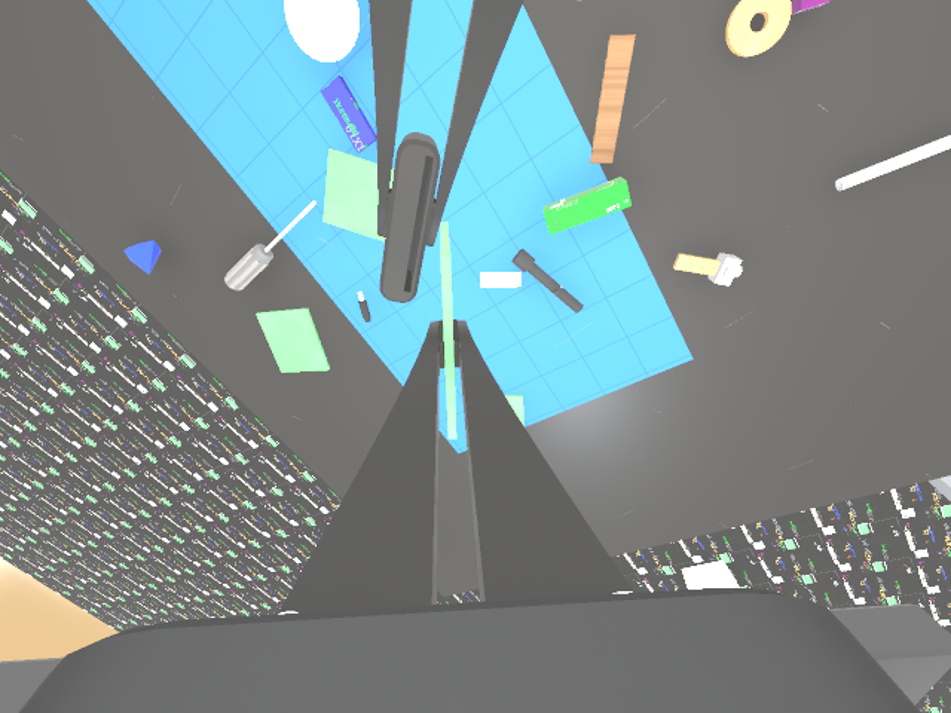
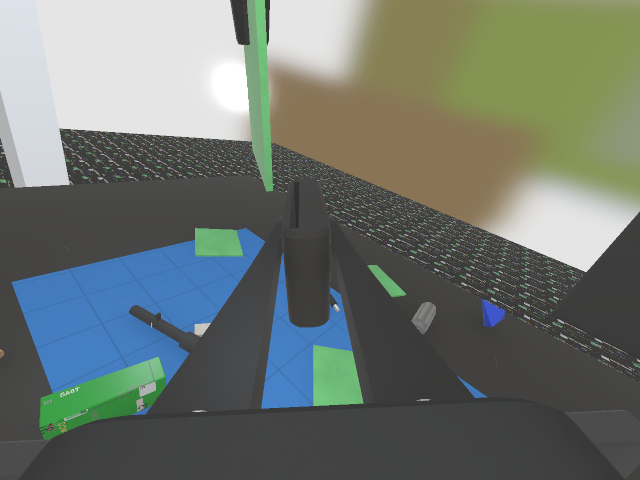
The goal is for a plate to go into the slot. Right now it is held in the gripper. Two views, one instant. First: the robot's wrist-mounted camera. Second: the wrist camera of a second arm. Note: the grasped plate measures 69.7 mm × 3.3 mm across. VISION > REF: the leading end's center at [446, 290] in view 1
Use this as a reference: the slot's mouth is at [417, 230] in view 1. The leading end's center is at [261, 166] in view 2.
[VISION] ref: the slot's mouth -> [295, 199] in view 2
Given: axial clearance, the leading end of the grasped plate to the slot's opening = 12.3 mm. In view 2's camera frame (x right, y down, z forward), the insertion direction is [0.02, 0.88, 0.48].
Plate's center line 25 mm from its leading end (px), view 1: [447, 304]
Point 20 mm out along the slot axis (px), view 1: [417, 241]
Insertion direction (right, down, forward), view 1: [-0.08, -0.55, 0.83]
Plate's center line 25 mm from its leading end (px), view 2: [257, 121]
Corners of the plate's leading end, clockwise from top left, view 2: [252, 149], [257, 149], [273, 191], [266, 191]
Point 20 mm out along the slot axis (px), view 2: [293, 161]
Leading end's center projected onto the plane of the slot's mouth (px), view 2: [263, 187]
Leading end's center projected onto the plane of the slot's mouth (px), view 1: [445, 281]
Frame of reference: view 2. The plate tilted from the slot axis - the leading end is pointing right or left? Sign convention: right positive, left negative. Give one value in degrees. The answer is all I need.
-3
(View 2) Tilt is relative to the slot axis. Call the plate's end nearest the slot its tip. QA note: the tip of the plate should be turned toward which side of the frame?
Right
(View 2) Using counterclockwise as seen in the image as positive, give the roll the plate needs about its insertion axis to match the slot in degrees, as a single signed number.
-14
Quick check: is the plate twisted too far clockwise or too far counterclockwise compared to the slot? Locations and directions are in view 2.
counterclockwise
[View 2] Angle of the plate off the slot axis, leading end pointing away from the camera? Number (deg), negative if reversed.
7
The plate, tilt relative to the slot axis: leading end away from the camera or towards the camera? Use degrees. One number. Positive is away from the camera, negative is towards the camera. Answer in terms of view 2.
7
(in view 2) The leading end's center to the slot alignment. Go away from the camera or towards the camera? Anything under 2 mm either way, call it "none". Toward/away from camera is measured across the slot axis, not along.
Towards
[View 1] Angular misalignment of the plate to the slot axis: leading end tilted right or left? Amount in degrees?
2° right
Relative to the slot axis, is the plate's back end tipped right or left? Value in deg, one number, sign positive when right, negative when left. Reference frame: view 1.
-2
